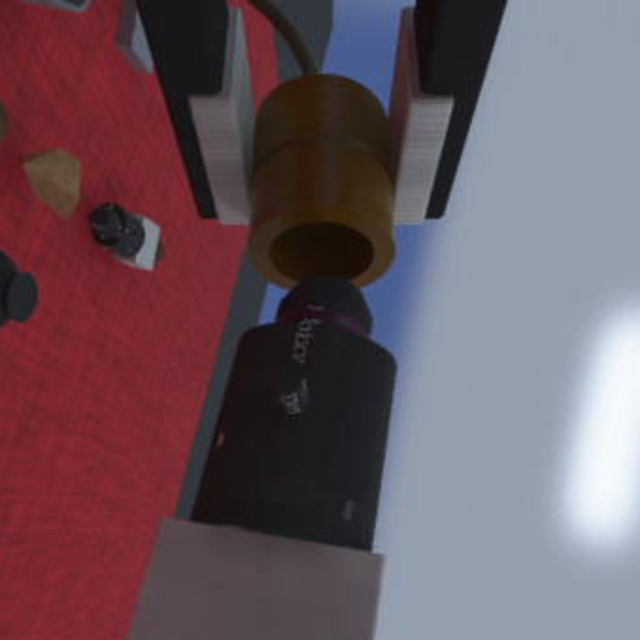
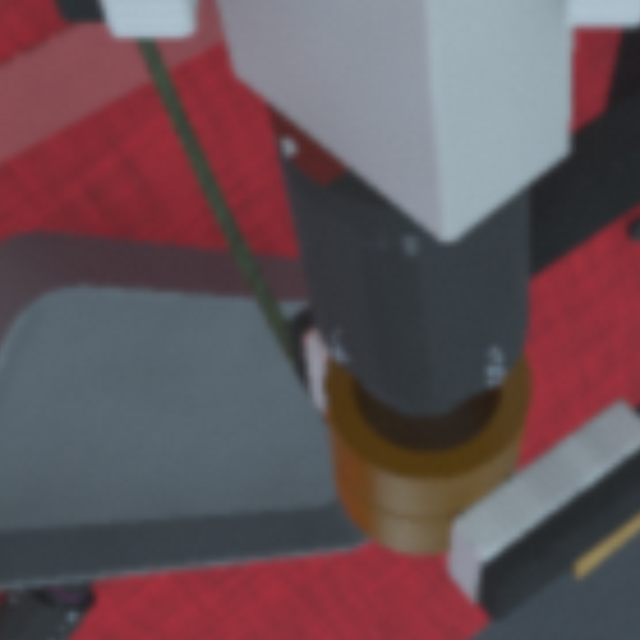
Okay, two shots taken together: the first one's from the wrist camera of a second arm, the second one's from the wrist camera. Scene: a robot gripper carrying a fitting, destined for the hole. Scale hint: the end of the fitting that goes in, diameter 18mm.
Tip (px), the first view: (329, 295)
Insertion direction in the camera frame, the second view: [0.00, 0.38, 0.92]
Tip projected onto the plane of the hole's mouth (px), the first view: (329, 261)
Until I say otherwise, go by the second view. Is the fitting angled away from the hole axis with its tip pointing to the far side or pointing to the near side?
Near side
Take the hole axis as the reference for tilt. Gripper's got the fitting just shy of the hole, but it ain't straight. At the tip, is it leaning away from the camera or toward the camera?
Toward
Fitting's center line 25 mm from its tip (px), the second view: (411, 249)
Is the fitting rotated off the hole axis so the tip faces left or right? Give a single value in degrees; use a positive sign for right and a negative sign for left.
+5
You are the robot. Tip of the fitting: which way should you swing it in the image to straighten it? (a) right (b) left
b
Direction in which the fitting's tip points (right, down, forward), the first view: [0.18, -0.89, 0.42]
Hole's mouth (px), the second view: (427, 382)
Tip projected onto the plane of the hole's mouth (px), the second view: (424, 397)
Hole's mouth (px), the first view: (321, 256)
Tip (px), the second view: (425, 373)
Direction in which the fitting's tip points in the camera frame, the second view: [0.07, 0.53, 0.85]
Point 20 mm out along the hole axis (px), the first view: (321, 349)
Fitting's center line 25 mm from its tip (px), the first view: (304, 415)
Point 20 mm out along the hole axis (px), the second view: (429, 313)
